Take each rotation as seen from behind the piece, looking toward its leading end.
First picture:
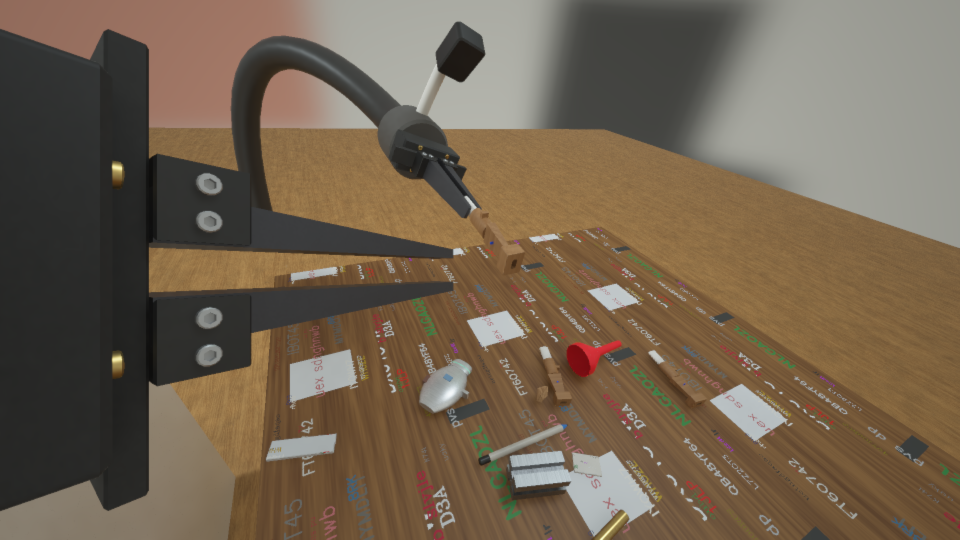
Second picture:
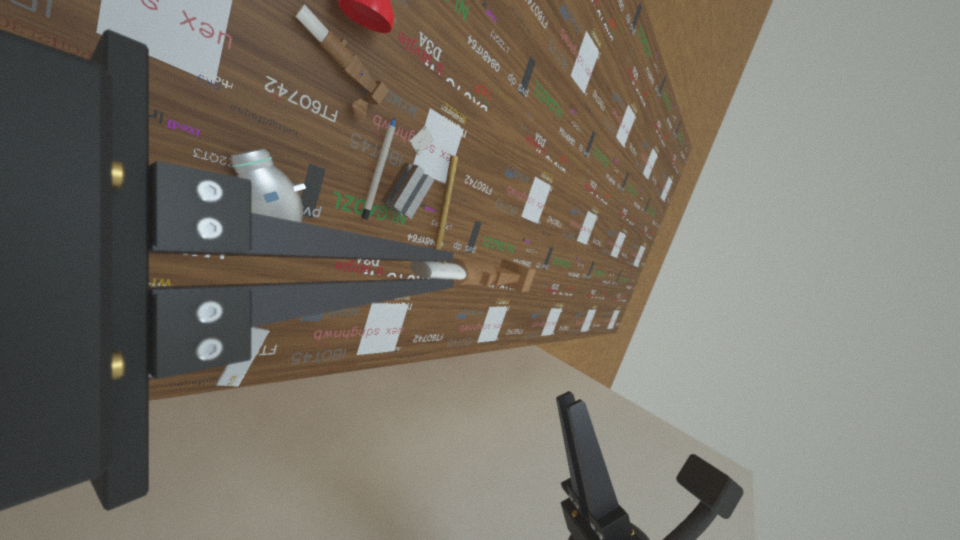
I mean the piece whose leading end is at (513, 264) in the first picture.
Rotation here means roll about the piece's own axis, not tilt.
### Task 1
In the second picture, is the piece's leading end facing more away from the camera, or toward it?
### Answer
away
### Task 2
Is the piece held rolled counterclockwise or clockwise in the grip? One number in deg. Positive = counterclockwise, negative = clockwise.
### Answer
-19.7
